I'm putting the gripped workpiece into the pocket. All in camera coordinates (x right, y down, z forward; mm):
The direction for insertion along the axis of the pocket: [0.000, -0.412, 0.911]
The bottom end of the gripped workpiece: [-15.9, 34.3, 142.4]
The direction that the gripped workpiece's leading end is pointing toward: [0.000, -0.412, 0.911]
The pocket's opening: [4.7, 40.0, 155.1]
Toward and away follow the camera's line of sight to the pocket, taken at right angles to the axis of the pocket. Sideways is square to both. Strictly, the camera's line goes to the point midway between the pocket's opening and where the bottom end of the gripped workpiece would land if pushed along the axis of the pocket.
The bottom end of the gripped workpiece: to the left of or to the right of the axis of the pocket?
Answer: Left
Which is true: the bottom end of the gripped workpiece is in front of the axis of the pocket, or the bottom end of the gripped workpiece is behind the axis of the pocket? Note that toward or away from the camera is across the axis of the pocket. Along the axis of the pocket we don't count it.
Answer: In front
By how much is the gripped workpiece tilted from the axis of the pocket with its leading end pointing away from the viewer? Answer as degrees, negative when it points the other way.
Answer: 0.0
